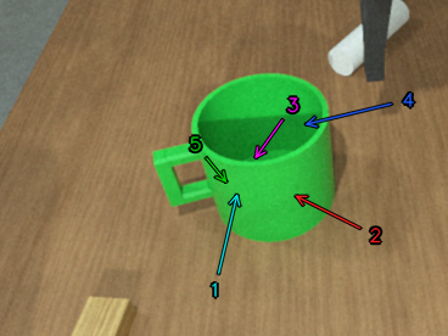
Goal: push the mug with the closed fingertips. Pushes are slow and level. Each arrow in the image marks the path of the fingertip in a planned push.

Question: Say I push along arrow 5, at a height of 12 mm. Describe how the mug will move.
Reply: It slides, and turns counterclockwise by about 25° (seen from above).
